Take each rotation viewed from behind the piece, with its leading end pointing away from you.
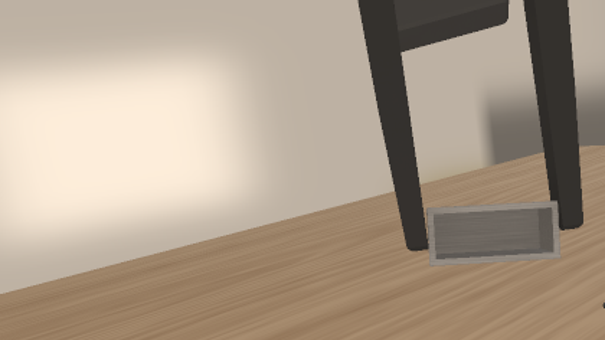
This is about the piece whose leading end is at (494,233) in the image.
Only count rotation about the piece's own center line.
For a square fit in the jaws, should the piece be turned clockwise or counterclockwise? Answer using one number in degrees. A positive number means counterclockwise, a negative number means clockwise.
-5
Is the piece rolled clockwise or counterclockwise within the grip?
Counterclockwise
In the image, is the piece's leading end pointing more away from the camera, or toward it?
Toward
